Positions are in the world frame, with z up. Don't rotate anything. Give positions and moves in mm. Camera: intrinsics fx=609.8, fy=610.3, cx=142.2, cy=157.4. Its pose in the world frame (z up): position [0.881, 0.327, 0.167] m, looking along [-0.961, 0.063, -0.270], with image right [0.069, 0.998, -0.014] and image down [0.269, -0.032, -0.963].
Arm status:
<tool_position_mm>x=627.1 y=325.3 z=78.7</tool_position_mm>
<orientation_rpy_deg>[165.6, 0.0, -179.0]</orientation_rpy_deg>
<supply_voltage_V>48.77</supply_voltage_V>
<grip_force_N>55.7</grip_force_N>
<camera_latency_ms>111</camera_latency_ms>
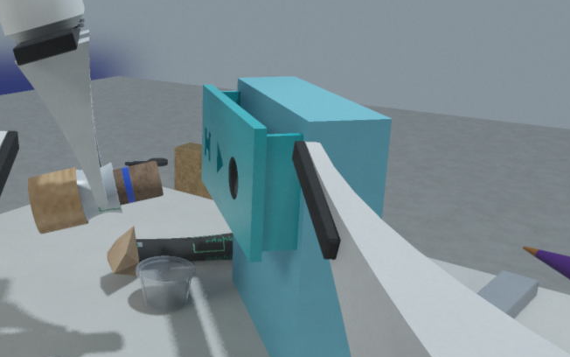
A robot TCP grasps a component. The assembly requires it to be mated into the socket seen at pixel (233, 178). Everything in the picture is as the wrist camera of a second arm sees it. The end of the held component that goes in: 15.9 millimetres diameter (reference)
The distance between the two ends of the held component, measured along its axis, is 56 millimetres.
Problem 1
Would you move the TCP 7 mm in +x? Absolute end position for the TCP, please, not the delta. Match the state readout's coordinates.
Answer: x=634.1 y=325.3 z=78.7
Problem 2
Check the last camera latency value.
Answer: 111 ms
